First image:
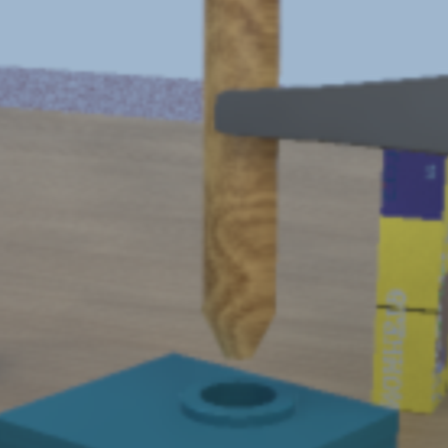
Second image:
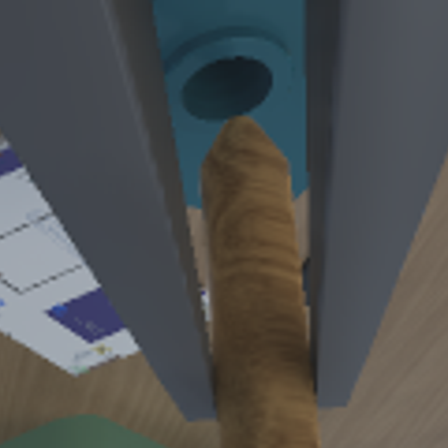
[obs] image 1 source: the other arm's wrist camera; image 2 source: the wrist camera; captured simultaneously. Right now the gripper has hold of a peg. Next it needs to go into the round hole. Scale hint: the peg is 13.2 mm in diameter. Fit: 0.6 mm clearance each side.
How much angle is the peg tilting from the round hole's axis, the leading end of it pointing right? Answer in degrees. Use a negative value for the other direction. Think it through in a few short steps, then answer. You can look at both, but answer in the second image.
Leading end at (240, 126)
30 mm back along its center line: (256, 304)
If it were straight, that would be at (294, 297)
The difference has a component of 38.3 px left
At about 7.22 px/mm, that's 38.3 / 7.22 = 5.3 mm
Its back end leans asin(5.3 / 30) = 10° that way, so its leading end points right
Answer: 10
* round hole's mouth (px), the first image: (238, 394)
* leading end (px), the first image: (238, 357)
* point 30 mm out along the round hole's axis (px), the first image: (239, 230)
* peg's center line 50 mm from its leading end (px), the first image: (241, 65)
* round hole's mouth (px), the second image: (227, 90)
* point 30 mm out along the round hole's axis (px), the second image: (280, 255)
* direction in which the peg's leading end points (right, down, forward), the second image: [-0.10, -0.91, 0.40]
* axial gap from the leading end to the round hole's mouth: 7.0 mm
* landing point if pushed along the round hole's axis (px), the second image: (228, 89)
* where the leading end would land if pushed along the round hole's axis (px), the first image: (238, 395)
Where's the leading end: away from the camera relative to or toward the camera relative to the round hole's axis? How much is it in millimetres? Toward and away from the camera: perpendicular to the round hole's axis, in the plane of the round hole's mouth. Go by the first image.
toward, 0.2 mm
